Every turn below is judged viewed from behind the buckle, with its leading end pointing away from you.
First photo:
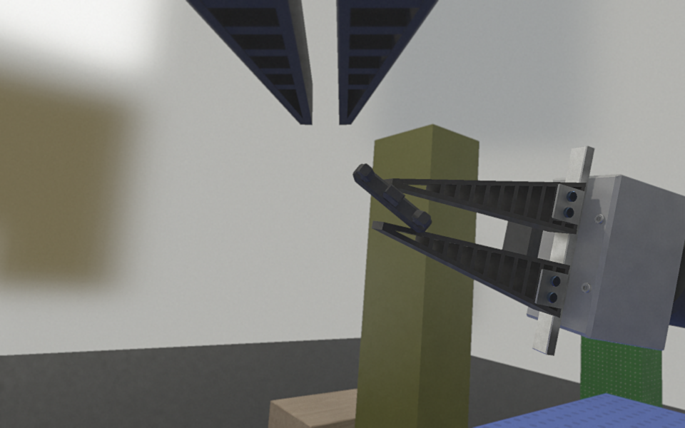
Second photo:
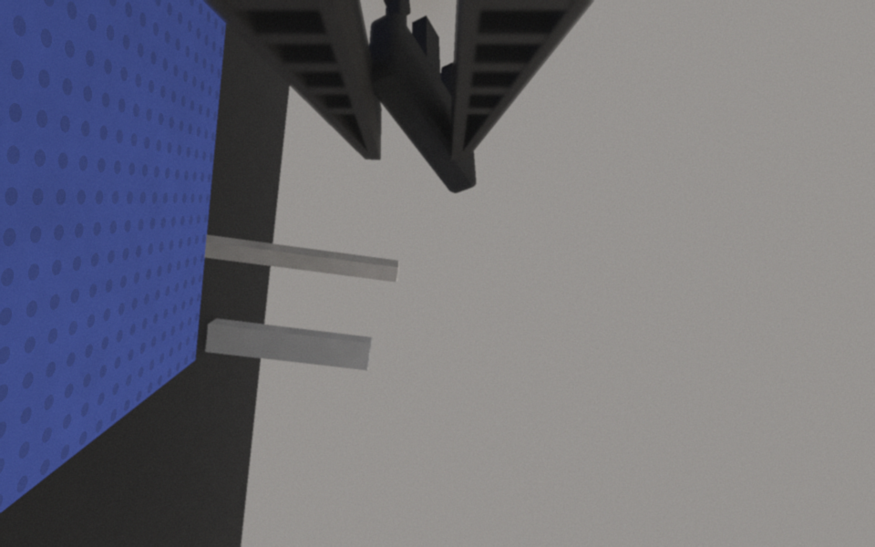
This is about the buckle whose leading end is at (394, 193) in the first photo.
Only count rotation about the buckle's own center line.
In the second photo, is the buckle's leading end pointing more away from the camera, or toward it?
away
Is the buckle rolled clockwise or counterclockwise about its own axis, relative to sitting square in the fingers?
counterclockwise
